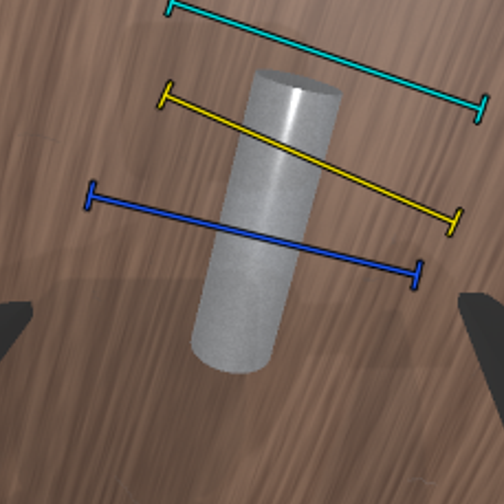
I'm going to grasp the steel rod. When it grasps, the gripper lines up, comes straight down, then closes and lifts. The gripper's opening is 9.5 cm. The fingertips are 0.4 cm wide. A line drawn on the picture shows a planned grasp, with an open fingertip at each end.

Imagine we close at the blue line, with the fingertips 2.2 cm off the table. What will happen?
It slips out of the fingers as they lift.
